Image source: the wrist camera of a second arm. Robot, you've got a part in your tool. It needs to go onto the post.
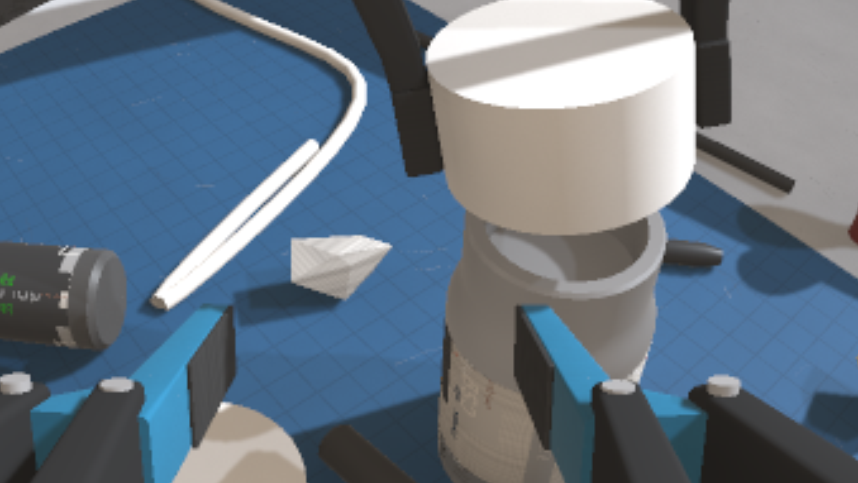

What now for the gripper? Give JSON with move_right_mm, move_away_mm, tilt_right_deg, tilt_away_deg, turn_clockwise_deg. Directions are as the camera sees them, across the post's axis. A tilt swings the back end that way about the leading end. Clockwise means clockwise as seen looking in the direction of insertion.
{"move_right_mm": 1.7, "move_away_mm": 1.4, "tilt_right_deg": 11, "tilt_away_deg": -4, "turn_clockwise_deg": 0}
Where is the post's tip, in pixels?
(567, 220)
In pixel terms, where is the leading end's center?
(569, 159)
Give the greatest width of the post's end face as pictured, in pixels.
195
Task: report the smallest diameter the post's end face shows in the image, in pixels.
131
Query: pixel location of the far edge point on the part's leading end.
(580, 97)
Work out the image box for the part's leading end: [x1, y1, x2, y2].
[446, 98, 693, 236]
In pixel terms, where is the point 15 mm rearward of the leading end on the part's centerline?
(564, 95)
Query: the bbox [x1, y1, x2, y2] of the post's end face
[470, 159, 663, 292]
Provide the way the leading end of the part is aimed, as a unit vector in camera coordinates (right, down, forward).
[0.17, 0.81, 0.56]
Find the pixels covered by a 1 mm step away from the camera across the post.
3.1
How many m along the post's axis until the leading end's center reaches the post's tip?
0.0179 m
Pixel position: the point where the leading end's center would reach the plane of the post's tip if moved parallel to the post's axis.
(558, 223)
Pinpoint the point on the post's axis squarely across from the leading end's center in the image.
(577, 156)
